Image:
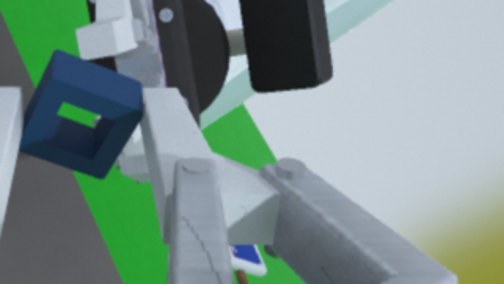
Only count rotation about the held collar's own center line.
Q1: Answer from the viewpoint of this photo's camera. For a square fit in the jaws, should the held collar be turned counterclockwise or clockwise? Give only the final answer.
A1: Counterclockwise
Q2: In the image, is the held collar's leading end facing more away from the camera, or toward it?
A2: Away
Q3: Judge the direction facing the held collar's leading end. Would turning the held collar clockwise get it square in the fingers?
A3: Yes
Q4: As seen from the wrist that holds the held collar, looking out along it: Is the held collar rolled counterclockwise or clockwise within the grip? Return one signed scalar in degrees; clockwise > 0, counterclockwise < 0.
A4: 23
